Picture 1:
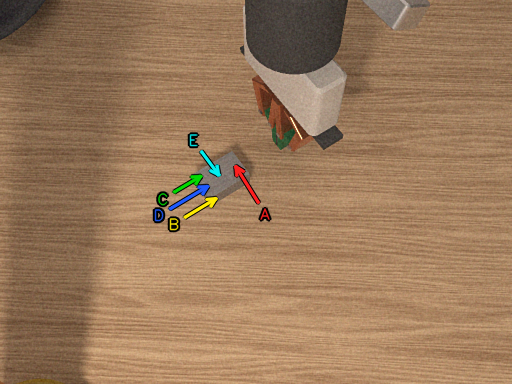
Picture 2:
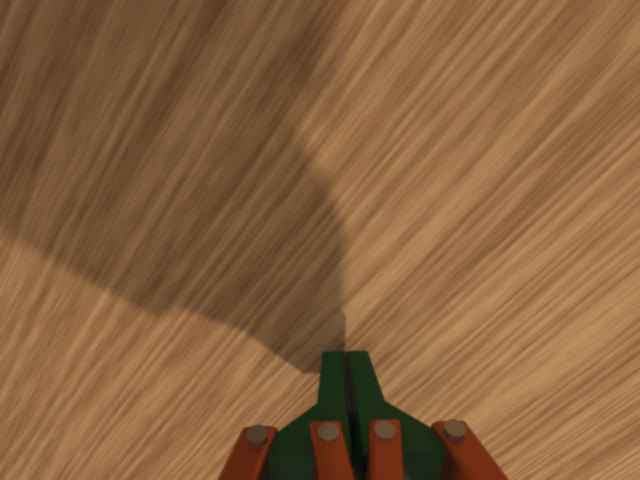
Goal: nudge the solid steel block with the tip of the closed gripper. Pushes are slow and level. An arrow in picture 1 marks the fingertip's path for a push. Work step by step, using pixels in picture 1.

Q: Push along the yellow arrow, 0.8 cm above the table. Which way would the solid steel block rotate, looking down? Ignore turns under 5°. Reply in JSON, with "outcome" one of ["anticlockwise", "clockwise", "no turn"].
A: Center of mass: (221, 178)
Path: (185, 217) to (215, 198)
Looking along the push, its line passes 1.4 cm right of the center of mass.
Pushing on the right turns it counterclockwise.
Answer: {"outcome": "anticlockwise"}
